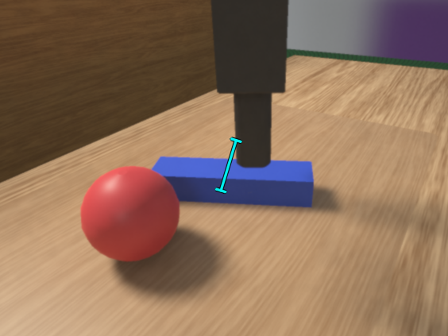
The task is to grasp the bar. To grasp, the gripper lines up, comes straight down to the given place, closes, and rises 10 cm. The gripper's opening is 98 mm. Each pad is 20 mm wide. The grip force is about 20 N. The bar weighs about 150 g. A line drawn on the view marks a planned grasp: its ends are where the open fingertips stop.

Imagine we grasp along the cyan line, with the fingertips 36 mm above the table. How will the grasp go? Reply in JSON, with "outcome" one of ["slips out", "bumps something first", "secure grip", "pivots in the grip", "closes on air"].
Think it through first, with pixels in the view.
Open fingertips: (220, 190) and (236, 140)
Way in: clear.
Between the pads: nothing. They close 8 mm short of it.
Answer: {"outcome": "closes on air"}
